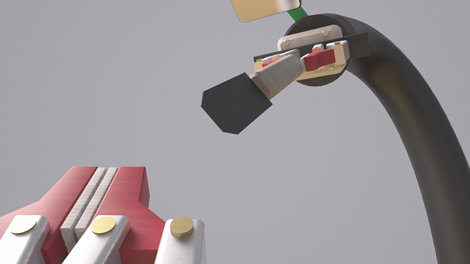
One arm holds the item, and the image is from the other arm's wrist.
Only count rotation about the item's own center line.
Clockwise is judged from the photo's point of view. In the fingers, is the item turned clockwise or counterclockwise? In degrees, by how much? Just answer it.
30.4° counterclockwise
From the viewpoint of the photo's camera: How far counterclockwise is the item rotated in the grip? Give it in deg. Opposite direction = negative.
+30.4
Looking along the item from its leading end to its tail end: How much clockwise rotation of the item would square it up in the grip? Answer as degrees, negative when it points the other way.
+30.4
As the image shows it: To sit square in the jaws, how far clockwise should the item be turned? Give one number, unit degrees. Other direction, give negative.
+30.4
